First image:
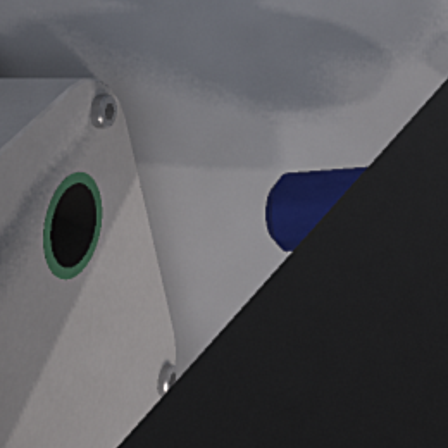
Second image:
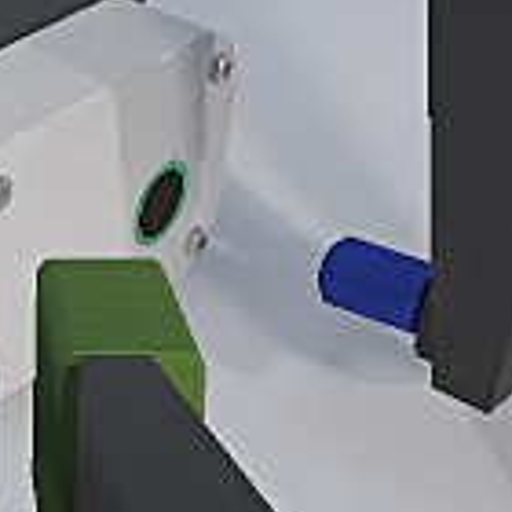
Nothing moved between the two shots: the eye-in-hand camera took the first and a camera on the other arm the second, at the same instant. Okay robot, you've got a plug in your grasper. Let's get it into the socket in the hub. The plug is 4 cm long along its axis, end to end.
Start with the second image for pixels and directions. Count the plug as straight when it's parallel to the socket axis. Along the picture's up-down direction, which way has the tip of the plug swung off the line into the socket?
Downward
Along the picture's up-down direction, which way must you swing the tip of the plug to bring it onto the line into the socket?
Upward
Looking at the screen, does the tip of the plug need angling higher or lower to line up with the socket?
Higher
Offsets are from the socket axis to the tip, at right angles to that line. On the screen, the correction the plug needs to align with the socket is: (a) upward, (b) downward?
(b) downward
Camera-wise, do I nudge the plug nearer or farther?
nearer
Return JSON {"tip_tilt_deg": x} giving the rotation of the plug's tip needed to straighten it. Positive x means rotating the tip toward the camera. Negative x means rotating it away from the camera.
{"tip_tilt_deg": -4}
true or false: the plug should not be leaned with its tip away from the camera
false
